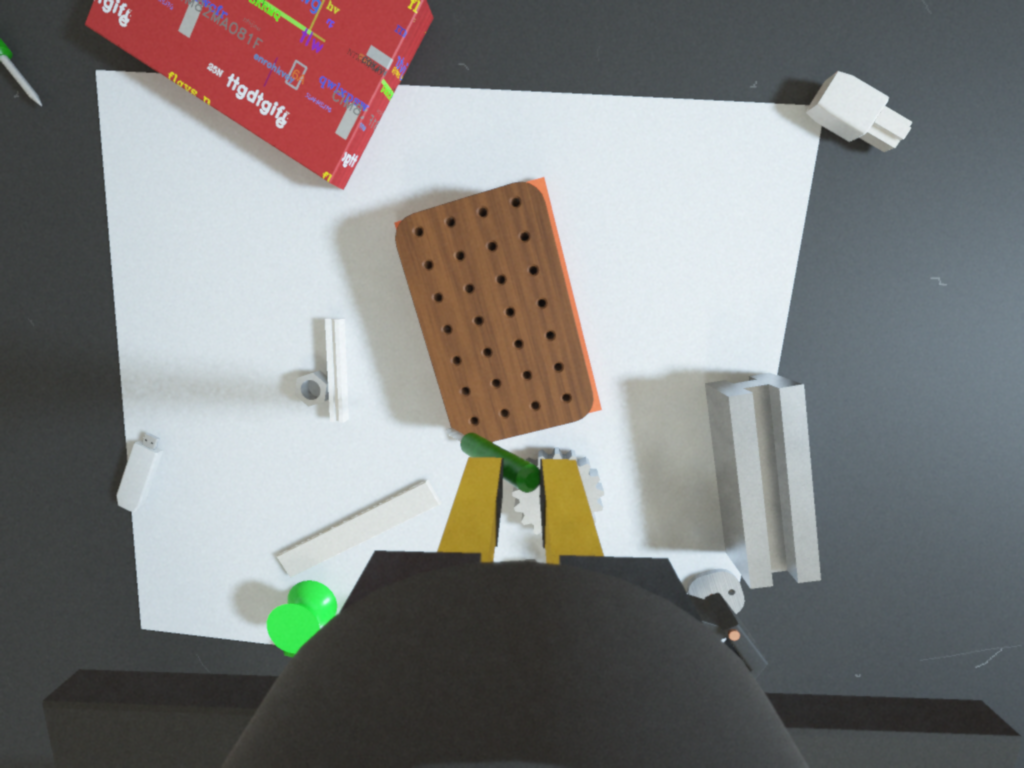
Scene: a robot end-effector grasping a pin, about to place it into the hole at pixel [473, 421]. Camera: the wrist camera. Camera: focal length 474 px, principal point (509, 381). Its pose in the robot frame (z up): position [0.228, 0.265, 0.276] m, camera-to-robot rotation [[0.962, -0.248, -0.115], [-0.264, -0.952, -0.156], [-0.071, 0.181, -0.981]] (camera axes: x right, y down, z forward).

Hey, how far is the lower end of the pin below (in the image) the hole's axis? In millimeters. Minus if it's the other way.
1.3

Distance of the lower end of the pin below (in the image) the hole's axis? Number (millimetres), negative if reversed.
1.3

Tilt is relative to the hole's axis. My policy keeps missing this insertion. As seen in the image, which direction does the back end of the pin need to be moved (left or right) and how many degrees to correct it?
Left, 31 degrees

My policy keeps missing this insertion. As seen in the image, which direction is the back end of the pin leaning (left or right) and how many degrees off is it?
Right, 31 degrees

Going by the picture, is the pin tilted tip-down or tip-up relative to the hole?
tip-down

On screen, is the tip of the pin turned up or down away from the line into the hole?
down

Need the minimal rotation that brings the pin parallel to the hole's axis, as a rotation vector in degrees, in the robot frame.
[-5, -31, 0]

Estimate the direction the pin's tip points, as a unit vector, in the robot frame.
[-0.51, 0.08, -0.86]

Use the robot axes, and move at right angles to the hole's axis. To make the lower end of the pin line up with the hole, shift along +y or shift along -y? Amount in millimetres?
-y, 1.7 mm
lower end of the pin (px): (446, 429)
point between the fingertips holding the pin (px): (521, 477)
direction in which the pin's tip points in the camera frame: [-0.45, -0.11, 0.89]
